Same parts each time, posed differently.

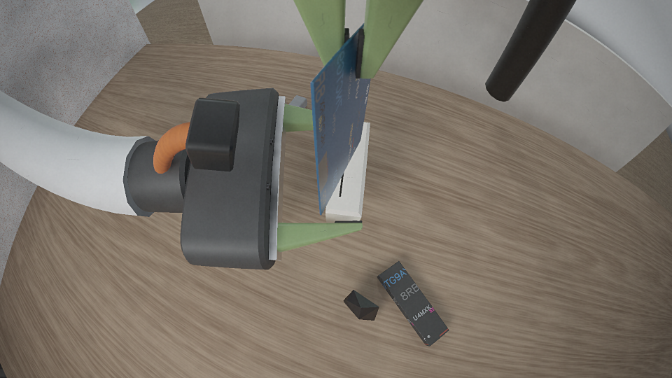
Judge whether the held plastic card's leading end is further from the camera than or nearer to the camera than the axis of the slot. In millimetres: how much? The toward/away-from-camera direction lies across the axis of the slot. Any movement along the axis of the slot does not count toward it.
nearer, 23 mm
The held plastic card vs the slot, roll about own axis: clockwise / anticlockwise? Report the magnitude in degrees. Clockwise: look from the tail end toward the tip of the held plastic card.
clockwise, 18 deg
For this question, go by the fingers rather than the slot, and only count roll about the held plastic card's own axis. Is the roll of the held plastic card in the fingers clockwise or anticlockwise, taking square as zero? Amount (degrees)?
clockwise, 25 deg
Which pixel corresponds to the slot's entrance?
(344, 159)
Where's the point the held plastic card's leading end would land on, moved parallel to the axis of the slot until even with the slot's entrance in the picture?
(340, 189)

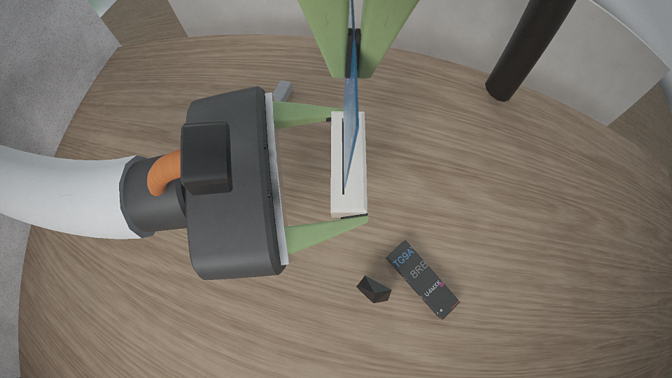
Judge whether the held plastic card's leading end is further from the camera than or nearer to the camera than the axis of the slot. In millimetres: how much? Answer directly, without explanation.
0 mm
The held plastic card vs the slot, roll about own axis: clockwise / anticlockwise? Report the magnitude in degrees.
0 deg
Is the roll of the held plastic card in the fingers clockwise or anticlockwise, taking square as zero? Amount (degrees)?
0 deg
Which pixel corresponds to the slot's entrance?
(343, 154)
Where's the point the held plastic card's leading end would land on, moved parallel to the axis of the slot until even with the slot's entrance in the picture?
(343, 154)

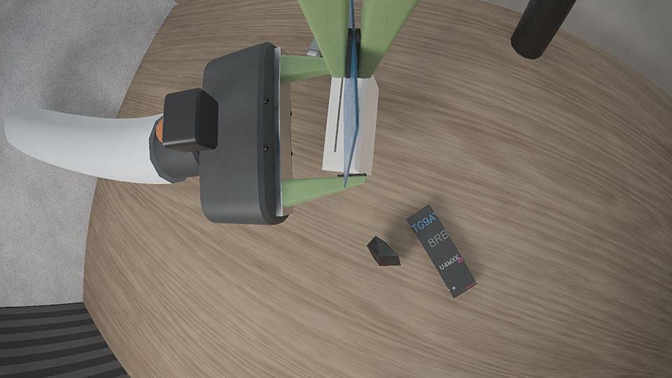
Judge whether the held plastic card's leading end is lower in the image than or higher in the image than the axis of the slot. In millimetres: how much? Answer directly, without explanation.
lower, 23 mm
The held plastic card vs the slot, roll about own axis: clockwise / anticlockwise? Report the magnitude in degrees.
anticlockwise, 7 deg
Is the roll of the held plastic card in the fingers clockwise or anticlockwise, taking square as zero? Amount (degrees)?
0 deg
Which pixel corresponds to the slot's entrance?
(339, 110)
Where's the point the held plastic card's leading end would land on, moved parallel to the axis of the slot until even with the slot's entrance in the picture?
(347, 144)

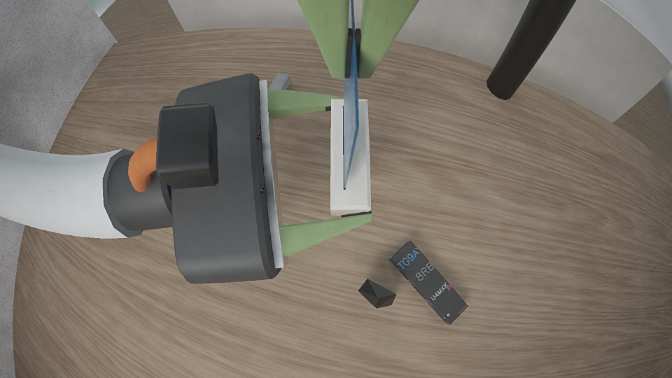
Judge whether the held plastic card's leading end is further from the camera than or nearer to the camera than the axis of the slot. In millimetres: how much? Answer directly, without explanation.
0 mm
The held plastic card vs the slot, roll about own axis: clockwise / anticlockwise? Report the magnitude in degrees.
0 deg
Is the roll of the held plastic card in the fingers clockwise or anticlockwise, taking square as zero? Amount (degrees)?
0 deg
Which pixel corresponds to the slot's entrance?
(344, 145)
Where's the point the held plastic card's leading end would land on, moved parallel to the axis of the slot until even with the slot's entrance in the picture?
(344, 145)
